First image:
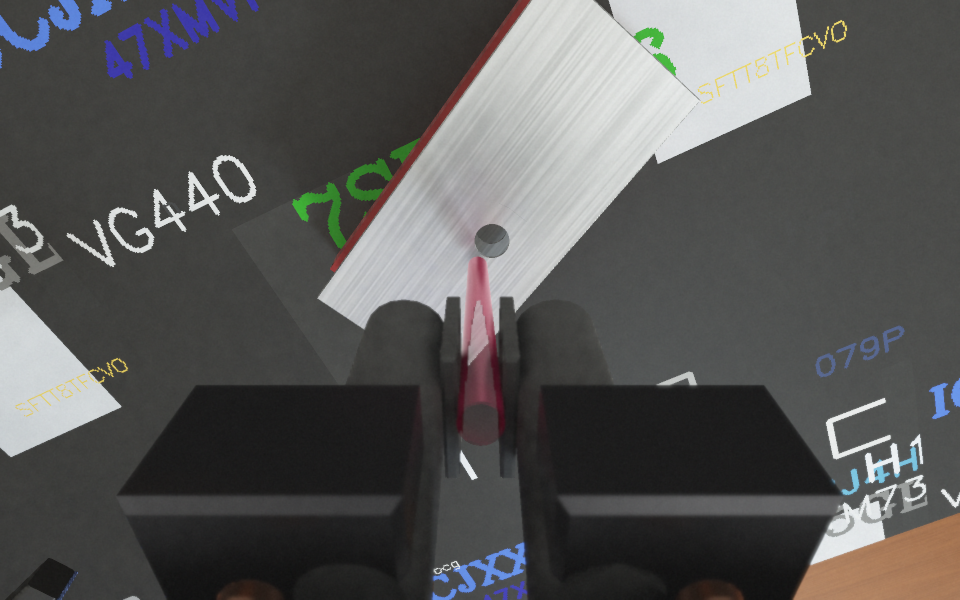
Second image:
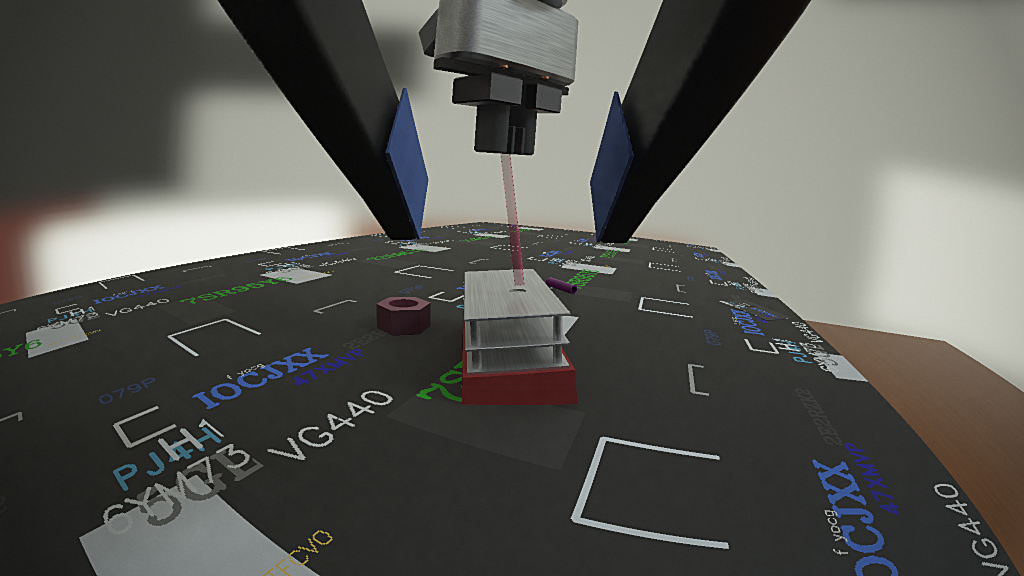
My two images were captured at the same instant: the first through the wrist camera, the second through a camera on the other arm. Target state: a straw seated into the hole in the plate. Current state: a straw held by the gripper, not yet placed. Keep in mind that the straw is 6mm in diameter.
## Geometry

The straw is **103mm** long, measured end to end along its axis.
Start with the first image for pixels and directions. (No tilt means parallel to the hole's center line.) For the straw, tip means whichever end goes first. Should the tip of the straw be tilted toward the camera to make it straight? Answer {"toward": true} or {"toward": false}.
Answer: {"toward": true}
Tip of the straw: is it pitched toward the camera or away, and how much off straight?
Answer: Away, 7°
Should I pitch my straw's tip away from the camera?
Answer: No.
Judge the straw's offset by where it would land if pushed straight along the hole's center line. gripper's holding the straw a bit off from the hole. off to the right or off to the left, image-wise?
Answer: to the left
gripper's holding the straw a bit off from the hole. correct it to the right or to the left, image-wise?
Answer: to the right
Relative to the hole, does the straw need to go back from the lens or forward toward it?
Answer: Forward toward the lens, 6 mm.
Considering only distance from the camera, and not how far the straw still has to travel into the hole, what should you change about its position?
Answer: Move it closer to the camera
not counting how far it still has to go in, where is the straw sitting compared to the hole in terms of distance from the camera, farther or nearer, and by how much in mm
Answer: farther, 6 mm
